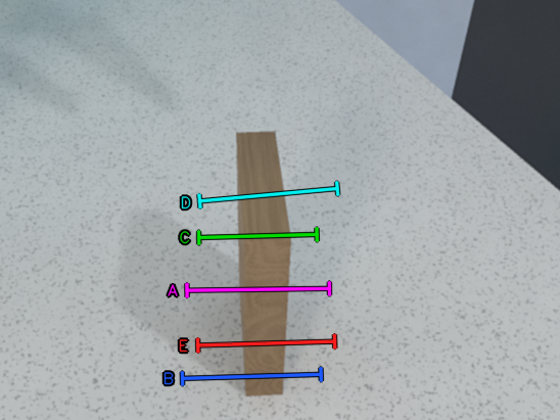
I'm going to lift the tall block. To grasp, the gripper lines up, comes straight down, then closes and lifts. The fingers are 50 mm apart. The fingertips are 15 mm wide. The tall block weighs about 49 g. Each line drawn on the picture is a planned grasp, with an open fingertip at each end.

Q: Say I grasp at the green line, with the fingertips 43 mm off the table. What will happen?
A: It's held firmly, and lifts cleanly.
